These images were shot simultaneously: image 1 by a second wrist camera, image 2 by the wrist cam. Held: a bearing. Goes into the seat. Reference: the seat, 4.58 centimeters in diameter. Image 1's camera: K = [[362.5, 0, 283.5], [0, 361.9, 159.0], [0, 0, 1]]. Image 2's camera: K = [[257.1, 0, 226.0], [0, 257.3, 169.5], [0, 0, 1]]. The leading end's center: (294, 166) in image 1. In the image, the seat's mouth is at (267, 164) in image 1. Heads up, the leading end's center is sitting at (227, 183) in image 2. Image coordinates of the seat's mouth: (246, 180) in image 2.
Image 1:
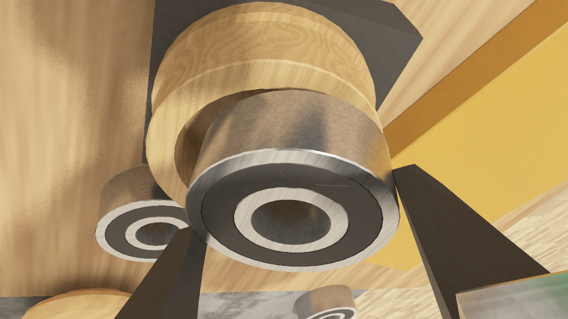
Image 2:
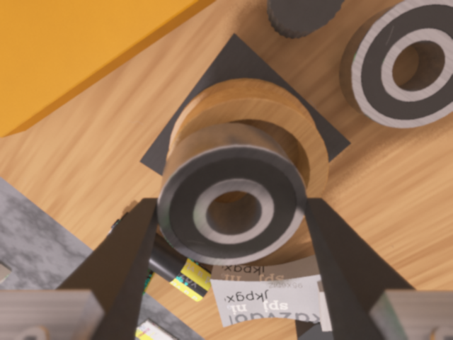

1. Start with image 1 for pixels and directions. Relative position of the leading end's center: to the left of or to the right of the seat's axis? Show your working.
Leading end at (294, 166), seat at (267, 164)
Gap along the axis ≈ 3.0 mm
Pushed straight in, it lands at (293, 157)
Its miss has a component of 26.6 px to the right
Scale that way ≈ 3.98 px/mm
Offset = 26.6 / 3.98 = 6.7 mm
Answer: Right
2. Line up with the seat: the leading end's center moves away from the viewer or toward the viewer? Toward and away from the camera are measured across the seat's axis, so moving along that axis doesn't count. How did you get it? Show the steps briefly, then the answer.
Image 1: leading end at (294, 166), seat at (267, 164)
Image 2: leading end at (227, 183), seat at (246, 180)
Let g be the gap along the axis, d the offset away from image 1's camera, and s the offset to the right in image 1
s ≈ 6.7 mm
In image 1 it looks 0.5 mm out along the axis: 0.72 g + 0.69 d - 0.04 s = 0.5
In image 2 it looks 0.5 mm out along the axis: 0.52 g - 0.76 d - 0.38 s = 0.5
Solving: g = 3.0 mm, d = -2.0 mm
Answer: Away
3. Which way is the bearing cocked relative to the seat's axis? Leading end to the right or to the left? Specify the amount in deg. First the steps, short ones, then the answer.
Leading end at (294, 166)
10 mm back along its center line: (292, 198)
If it were straight, that would be at (297, 198)
The difference has a component of 5.6 px to the left
At about 4.46 px/mm, that's 5.6 / 4.46 = 1.3 mm
Its rear end leans asin(1.3 / 10) = 7° that way, so its leading end points to the right
Answer: 7° right
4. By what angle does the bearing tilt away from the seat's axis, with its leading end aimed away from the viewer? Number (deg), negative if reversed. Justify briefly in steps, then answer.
Leading end at (294, 166)
10 mm back along its center line: (292, 198)
If it were straight, that would be at (297, 198)
The difference has a component of 0.5 px away from the viewer
At about 2.79 px/mm, that's 0.5 / 2.79 = 0.2 mm
Its rear end leans asin(0.2 / 10) = 1° that way, so its leading end points toward the viewer
Answer: -1
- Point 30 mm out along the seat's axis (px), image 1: (271, 275)
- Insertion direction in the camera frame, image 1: [-0.06, -0.71, 0.70]
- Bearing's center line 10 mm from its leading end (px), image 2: (231, 200)
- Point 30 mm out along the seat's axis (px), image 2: (253, 239)
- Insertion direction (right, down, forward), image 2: [0.00, -0.48, 0.88]
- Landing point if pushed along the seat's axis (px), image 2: (227, 179)
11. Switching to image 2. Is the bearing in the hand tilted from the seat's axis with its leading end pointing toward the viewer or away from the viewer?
Toward
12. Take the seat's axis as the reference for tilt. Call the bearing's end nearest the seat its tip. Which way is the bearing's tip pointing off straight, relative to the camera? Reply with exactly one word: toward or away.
toward
